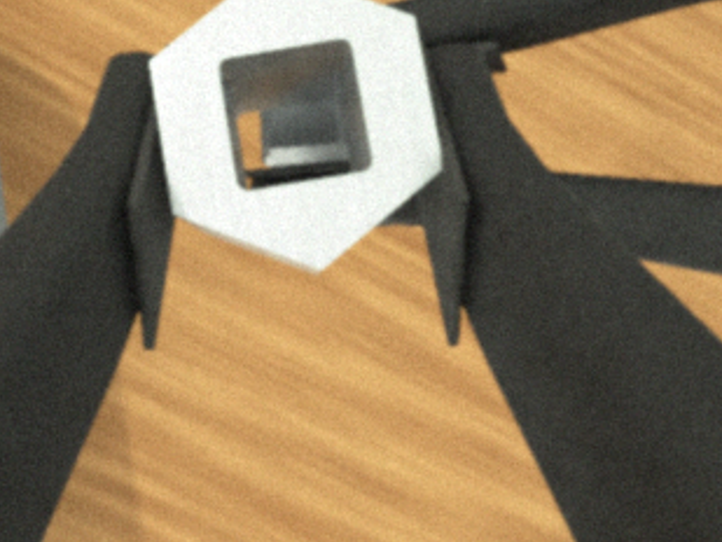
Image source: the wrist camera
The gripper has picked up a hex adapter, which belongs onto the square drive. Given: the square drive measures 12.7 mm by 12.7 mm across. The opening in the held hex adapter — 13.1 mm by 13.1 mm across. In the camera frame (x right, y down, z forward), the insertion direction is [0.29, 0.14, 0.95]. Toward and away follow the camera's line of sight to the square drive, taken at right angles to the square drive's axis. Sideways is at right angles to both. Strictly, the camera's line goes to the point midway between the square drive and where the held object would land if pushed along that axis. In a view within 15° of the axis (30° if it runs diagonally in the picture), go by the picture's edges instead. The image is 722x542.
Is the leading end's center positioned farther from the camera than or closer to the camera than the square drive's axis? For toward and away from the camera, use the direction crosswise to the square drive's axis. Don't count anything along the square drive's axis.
Closer
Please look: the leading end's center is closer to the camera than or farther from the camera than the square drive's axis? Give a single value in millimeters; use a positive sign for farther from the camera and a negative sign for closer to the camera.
-3.1
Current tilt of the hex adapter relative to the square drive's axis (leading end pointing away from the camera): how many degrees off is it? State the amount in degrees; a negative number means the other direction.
12
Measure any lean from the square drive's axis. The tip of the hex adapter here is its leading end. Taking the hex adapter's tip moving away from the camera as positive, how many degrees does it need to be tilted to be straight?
-12°
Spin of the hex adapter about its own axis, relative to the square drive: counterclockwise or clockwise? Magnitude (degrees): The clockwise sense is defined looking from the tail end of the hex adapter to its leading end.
7° counterclockwise
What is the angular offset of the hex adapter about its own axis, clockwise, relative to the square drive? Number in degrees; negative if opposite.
-7
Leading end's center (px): (295,157)
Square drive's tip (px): (302,112)
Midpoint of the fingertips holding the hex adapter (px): (295,104)
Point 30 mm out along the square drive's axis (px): (230,67)
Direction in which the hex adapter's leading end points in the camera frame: [0.04, 0.15, 0.99]
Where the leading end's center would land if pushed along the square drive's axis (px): (302,160)
